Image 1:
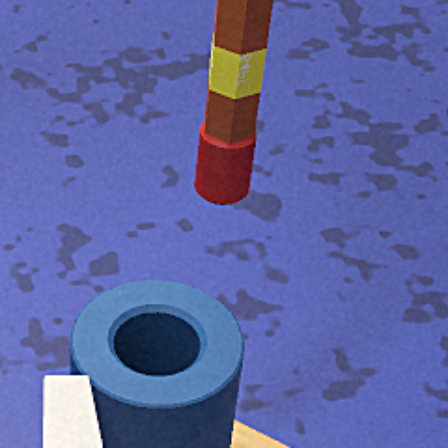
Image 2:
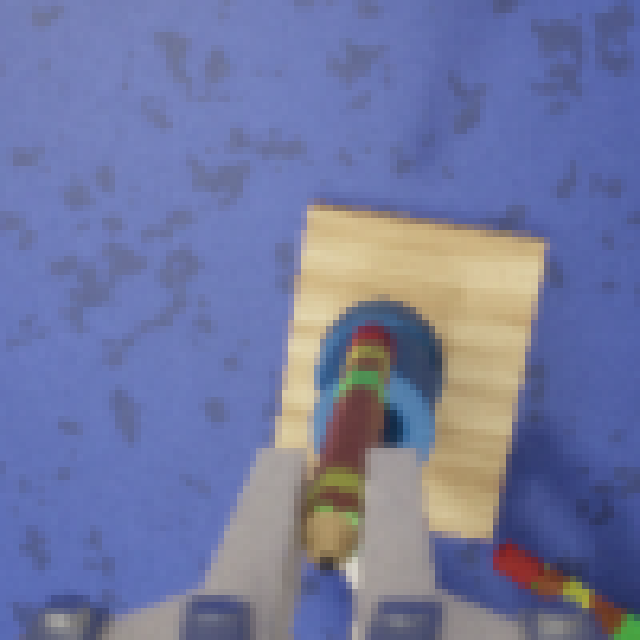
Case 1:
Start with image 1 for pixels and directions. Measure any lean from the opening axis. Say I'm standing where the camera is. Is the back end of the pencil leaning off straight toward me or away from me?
Away

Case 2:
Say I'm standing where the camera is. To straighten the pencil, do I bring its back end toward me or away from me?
Toward

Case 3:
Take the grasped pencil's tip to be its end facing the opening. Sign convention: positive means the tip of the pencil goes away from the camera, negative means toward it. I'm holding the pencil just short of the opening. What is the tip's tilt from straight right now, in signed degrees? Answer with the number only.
-3

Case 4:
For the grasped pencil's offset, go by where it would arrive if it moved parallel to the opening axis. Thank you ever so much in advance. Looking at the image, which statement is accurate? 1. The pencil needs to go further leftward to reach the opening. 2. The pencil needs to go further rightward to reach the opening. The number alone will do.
1

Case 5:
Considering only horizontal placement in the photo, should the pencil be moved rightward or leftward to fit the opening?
It should be moved leftward.

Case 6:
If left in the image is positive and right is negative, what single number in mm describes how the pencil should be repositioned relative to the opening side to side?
+8 mm

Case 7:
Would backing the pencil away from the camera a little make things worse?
Yes

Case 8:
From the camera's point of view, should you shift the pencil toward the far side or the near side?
The near side
